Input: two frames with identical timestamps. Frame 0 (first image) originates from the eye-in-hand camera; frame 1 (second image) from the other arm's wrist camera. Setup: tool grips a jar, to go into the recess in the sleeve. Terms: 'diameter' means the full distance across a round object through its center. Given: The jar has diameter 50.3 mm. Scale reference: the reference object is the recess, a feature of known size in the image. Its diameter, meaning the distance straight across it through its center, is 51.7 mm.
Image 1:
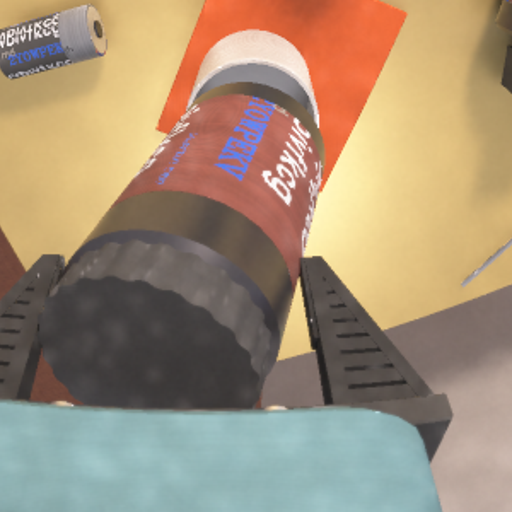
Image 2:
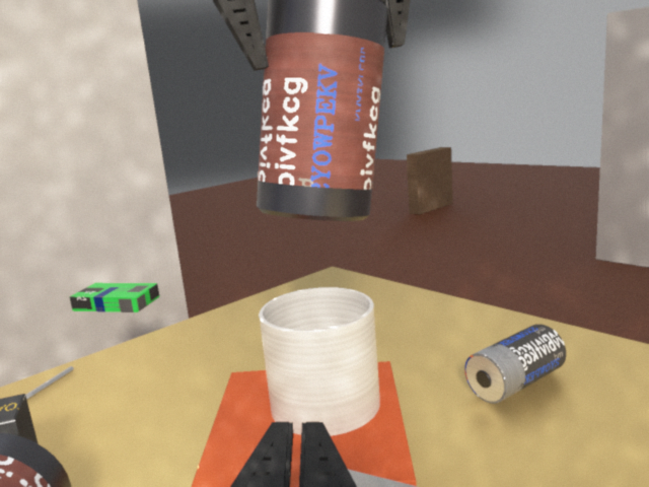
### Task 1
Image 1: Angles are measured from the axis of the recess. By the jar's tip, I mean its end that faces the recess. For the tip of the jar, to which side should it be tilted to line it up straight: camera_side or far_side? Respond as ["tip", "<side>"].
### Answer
["tip", "far_side"]

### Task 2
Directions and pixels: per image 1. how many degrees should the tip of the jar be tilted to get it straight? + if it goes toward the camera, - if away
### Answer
-3°

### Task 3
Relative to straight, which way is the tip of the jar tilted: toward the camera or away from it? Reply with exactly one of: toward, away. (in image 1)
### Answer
toward

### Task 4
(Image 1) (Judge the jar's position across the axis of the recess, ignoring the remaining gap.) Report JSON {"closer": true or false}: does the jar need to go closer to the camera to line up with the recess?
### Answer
{"closer": false}

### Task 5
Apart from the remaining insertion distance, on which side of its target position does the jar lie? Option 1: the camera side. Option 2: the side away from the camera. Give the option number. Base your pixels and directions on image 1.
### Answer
1

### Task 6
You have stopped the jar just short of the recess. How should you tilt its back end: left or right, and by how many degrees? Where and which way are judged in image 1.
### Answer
Right, 11°

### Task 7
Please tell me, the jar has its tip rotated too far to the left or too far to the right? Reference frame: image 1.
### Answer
Too far to the right.
